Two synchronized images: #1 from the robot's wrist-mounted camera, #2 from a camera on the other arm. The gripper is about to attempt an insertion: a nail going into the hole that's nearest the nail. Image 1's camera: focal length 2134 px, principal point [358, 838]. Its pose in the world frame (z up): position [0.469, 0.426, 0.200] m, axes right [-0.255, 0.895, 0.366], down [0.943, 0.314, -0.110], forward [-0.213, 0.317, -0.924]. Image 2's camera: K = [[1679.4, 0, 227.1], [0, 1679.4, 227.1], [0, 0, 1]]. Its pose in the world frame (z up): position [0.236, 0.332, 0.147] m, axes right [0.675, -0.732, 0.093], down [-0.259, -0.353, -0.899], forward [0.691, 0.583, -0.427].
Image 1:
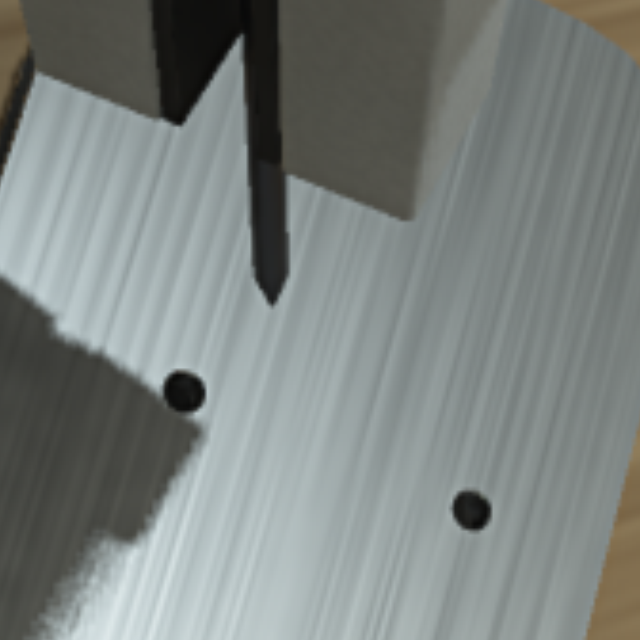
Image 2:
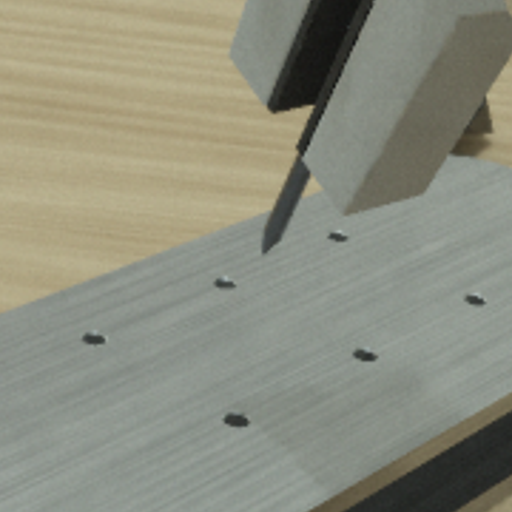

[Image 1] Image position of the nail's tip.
[272, 305]
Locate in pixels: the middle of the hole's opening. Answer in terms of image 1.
[184, 391]
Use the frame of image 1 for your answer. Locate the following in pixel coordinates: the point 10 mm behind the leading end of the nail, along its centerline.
[269, 224]
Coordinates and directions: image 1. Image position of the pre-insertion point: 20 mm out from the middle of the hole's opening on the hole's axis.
[255, 317]
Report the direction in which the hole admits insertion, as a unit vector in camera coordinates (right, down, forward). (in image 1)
[-0.37, 0.11, 0.92]
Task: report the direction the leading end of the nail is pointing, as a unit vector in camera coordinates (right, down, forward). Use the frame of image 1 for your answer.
[-0.02, 0.36, 0.93]
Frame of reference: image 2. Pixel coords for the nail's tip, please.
[263, 253]
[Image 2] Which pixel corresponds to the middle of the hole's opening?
[236, 419]
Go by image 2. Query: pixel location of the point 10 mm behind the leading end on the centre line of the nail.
[285, 206]
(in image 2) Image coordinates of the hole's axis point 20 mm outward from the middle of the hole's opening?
[250, 295]
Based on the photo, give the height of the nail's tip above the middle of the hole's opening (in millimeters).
26.0
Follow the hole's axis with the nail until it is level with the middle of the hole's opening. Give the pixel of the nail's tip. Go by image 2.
[244, 417]
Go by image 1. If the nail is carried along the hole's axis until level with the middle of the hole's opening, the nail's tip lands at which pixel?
[176, 403]
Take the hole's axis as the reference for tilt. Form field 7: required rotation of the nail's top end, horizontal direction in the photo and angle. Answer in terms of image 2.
Left, 12°
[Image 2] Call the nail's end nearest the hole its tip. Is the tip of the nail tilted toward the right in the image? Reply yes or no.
no
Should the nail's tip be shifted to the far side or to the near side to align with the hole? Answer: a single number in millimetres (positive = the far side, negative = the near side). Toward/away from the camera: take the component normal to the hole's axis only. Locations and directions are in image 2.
-0.8
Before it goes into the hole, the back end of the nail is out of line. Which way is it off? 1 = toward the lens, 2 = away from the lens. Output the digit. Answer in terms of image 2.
1
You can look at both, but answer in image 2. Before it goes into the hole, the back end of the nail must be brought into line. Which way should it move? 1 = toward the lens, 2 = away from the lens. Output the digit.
2
